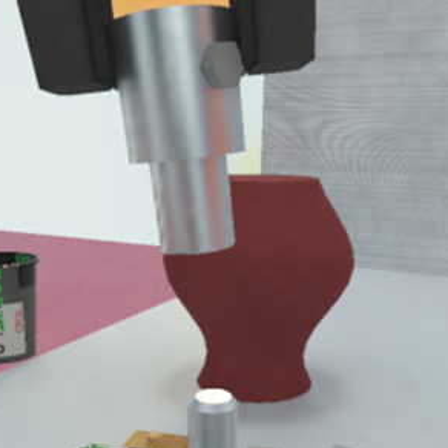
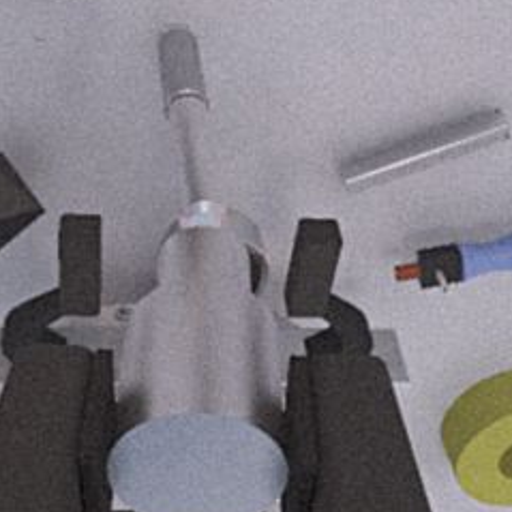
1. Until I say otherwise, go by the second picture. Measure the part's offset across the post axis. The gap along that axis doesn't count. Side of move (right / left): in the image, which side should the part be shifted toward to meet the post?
Right
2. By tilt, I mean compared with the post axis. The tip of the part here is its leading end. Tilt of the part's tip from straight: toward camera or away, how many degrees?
Away, 2°
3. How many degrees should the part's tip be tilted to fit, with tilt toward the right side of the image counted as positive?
-6°
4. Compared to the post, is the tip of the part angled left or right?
Right.
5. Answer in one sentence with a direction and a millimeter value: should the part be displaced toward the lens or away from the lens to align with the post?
It should be displaced 12.4 mm away from the lens.
